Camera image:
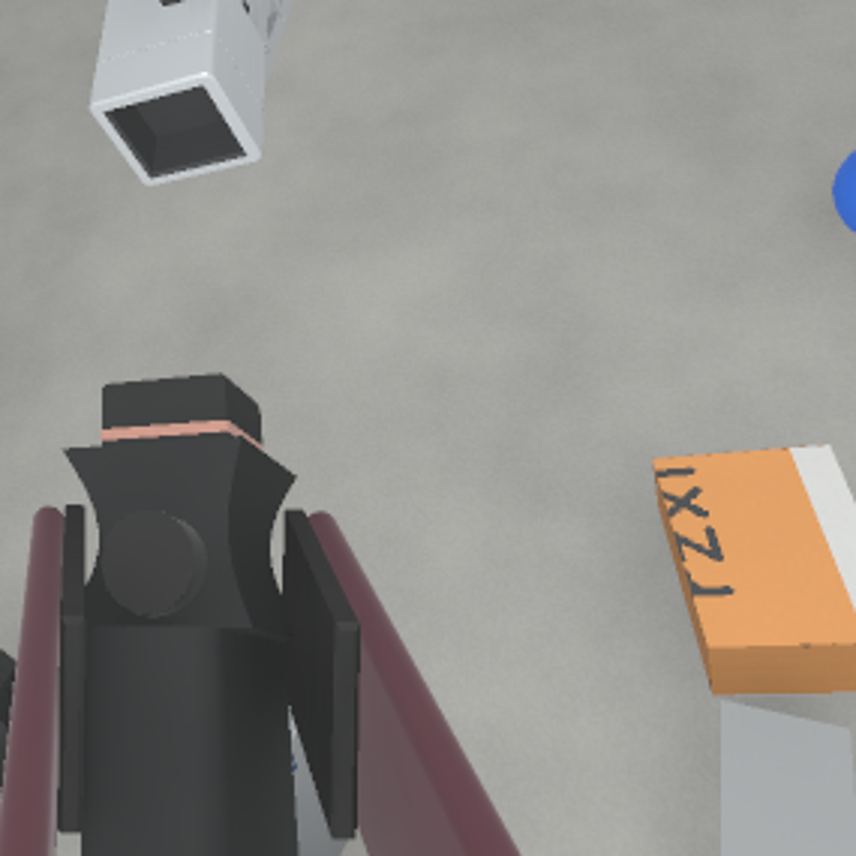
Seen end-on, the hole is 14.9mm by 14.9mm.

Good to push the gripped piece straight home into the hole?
Not yet. Tilt the gripped piece's tail end 7° to the left and 15° toward the viewer, pivoting on its leading end. Turn it 6° anticlockwise, as seen from its tail end. Move the gripped piece 4.0 mm to the left and 4.4 mm away from the viewer. Then push it straight in.
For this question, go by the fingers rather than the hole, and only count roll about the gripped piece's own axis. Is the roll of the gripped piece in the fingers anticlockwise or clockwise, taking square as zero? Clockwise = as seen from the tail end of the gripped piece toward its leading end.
Anticlockwise
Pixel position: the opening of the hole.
(175, 134)
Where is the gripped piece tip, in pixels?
(182, 393)
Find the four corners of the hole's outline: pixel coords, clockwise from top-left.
(107, 113), (201, 88), (242, 154), (152, 175)
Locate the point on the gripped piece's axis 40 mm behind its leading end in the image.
(195, 796)
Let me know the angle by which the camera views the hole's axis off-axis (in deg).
48°
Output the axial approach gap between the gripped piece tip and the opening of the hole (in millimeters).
44.3 mm
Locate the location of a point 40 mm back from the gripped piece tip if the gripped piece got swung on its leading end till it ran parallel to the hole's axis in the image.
(151, 782)
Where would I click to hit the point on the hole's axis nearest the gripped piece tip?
(147, 407)
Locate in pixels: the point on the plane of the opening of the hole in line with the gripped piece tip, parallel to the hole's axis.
(204, 116)
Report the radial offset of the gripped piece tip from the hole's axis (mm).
6.0 mm
